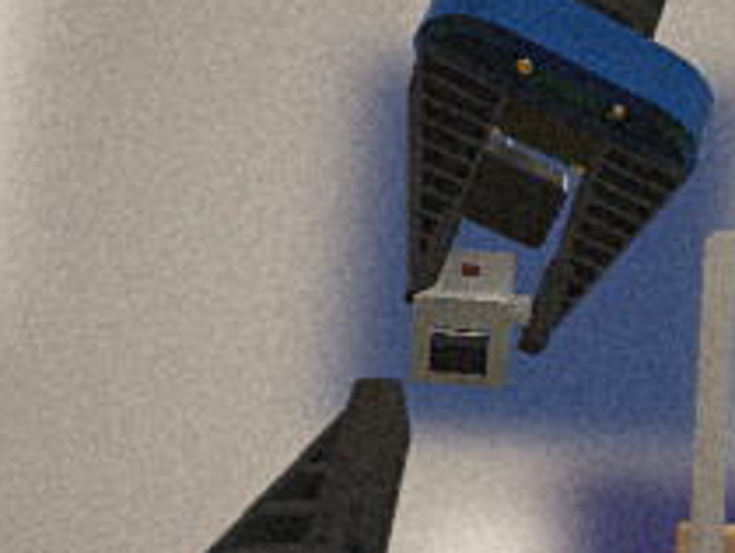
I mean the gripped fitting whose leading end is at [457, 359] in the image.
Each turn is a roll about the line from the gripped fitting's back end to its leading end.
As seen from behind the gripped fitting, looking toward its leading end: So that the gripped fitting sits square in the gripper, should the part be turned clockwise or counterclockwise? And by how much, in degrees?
Counterclockwise, 20 degrees
